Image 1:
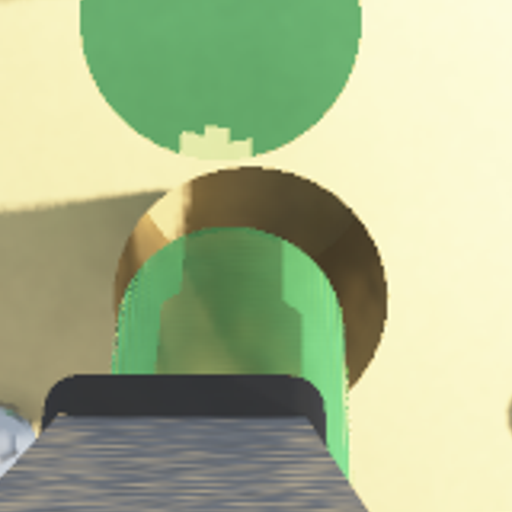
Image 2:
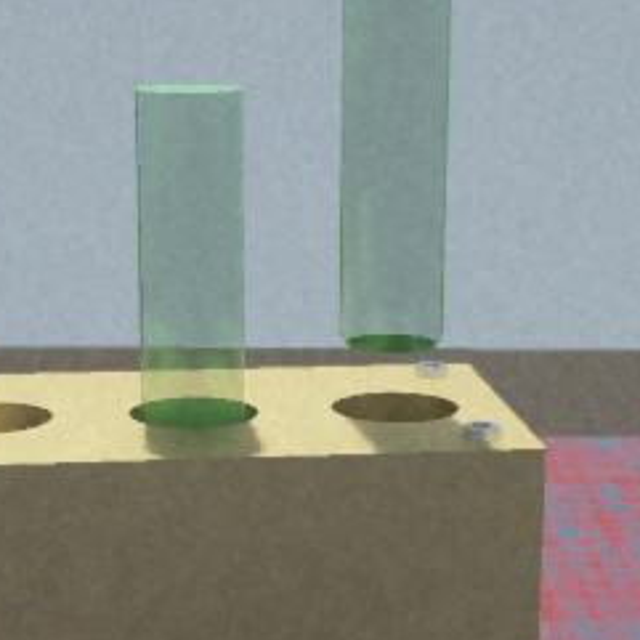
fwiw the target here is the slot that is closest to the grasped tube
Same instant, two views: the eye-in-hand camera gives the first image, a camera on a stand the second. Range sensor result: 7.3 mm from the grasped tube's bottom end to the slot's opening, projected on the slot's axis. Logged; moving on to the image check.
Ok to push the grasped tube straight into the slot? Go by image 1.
Yes. It's lined up and straight, so push it straight in.
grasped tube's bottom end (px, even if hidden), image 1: [230, 330]
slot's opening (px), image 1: [250, 300]
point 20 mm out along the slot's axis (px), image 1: [248, 430]
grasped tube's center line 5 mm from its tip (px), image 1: [229, 363]
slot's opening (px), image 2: [395, 407]
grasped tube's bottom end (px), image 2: [390, 343]
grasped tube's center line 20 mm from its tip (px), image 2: [393, 156]
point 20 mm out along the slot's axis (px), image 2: [398, 224]
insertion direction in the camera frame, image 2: [0.00, 0.96, 0.29]
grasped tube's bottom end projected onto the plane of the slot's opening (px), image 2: [389, 409]
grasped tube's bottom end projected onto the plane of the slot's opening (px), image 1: [231, 286]
